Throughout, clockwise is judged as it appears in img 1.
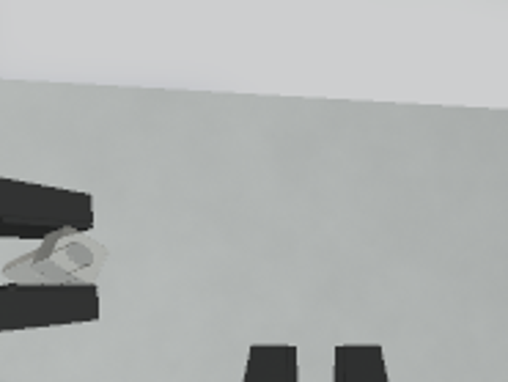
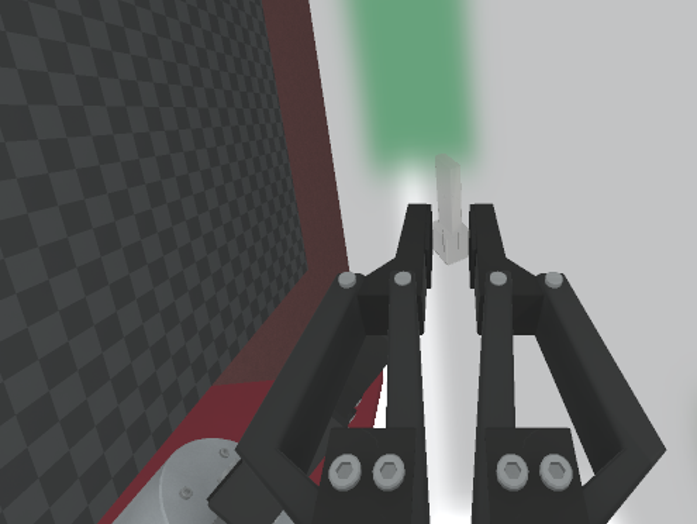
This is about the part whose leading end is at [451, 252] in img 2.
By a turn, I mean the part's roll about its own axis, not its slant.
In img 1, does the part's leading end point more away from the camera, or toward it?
Toward
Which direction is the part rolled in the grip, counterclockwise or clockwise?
Clockwise
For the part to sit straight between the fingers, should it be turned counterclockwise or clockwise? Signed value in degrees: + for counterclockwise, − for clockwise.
30
